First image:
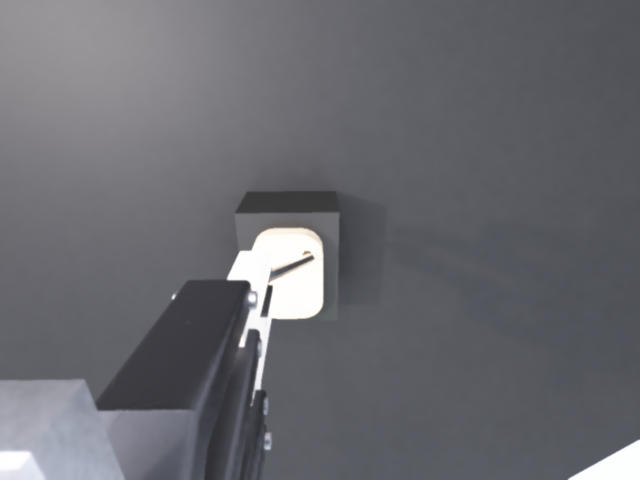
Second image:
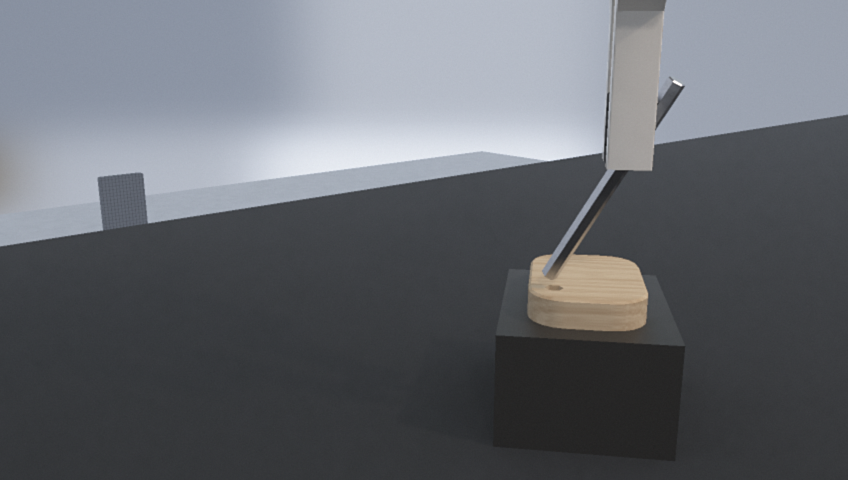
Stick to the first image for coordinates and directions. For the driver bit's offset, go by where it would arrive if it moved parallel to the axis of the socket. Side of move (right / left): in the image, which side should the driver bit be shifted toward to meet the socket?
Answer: Left
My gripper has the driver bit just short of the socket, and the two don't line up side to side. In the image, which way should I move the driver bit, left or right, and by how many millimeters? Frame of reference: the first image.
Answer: Left, 1.9 mm
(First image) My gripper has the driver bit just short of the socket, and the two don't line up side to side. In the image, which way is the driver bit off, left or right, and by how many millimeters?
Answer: Right, 1.9 mm
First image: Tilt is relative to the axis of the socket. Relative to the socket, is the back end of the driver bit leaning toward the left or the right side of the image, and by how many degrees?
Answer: Toward the left side, 27 degrees
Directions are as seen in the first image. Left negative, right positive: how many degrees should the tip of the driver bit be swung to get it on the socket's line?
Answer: -27°
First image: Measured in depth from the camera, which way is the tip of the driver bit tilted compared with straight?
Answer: Away from the camera
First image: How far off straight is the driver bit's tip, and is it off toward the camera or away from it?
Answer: 14°, away from the camera
